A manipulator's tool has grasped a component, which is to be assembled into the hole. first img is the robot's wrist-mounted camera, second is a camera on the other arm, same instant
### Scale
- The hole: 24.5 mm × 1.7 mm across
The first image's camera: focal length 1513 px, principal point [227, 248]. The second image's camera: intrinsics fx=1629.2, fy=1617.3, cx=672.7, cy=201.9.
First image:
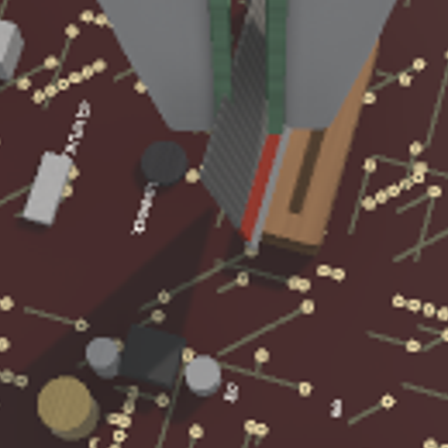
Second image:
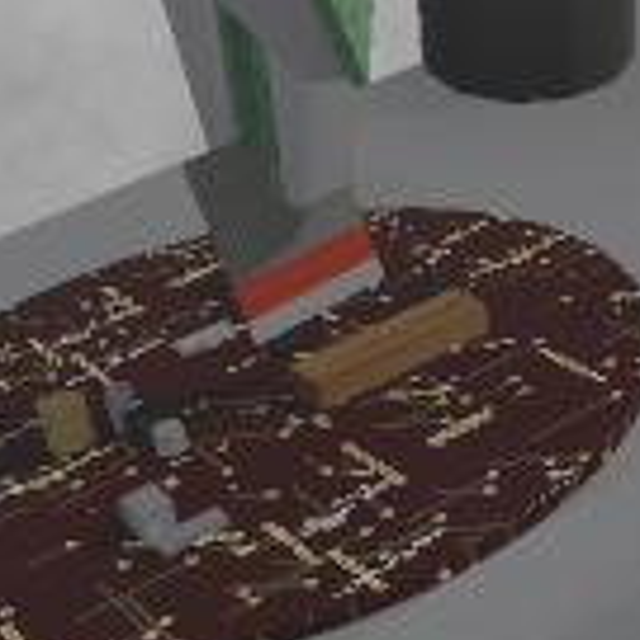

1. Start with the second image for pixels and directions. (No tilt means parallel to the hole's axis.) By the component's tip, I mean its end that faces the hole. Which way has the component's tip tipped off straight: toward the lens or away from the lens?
Toward the lens, by 6°.

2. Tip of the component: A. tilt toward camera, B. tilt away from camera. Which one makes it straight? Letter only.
B

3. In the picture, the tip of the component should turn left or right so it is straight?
left

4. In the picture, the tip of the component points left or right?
right

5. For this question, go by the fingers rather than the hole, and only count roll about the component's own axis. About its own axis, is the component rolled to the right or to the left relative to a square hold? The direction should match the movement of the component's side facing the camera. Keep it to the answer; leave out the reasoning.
Left

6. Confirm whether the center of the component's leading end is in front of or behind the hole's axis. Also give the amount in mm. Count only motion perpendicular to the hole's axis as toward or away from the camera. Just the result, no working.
1.1 mm in front

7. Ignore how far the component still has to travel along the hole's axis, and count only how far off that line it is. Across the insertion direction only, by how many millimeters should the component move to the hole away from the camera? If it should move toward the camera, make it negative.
+1.1 mm
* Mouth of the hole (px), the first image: [317, 130]
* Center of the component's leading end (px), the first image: [277, 165]
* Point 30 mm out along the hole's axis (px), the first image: [319, 38]
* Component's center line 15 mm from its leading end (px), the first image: [256, 126]
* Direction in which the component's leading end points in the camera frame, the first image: [0.21, 0.27, 0.94]
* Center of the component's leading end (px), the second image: [321, 310]
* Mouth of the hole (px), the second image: [388, 333]
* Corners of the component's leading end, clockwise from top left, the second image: [255, 344], [381, 277], [384, 278], [258, 345]
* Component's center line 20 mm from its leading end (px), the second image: [276, 195]
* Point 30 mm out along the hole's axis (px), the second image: [349, 164]
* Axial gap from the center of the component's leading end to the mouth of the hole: 7.4 mm
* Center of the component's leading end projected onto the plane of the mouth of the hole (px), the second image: [331, 350]
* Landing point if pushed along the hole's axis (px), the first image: [278, 184]

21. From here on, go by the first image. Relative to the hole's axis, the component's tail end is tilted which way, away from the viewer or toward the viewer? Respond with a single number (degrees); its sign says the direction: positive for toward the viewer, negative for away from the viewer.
1
